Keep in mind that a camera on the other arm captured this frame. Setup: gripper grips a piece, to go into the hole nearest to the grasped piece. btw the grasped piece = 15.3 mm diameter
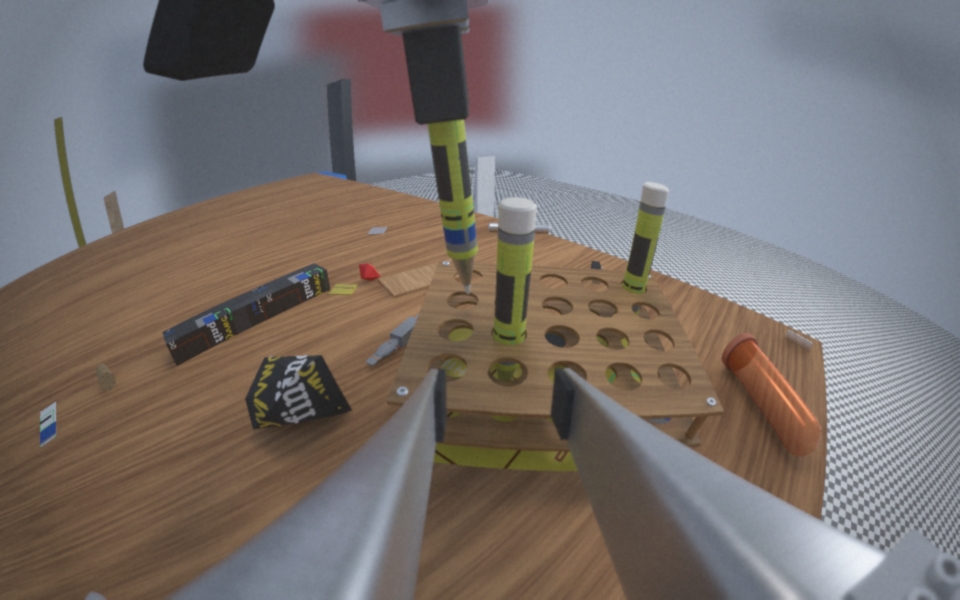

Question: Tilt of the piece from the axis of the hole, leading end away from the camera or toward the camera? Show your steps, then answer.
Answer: If it were straight, the piece would be seen about 57° from end-on
It's seen about 53° from end-on
Its rear end leans 57 - 53 = 4° toward the camera, so its leading end points away from the camera
Answer: Away

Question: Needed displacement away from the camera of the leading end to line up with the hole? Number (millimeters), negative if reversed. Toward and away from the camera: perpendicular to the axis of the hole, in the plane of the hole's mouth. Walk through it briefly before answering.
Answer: Leading end at [467, 293], hole at [462, 300]
Gap along the axis ≈ 7.5 mm
Pushed straight in, it lands at [467, 304]
Its miss has a component of 4.8 px toward the camera
Scale that way ≈ 1.03 px/mm
Offset = 4.8 / 1.03 = 4.7 mm
Answer: 4.7

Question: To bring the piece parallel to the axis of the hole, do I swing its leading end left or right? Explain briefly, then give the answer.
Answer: Leading end at [467, 293]
50 mm back along its center line: [456, 207]
If it were straight, that would be at [467, 203]
The difference has a component of 10.6 px left
At about 2.16 px/mm, that's 10.6 / 2.16 = 4.9 mm
Its rear end leans asin(4.9 / 50) = 6° that way, so its leading end points right
Answer: Left

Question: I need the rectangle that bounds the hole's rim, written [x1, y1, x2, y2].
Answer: [446, 291, 478, 309]

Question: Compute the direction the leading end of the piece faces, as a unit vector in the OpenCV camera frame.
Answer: [0.10, 0.78, 0.62]

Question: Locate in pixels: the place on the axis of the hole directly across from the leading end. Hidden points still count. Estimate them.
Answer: [462, 288]
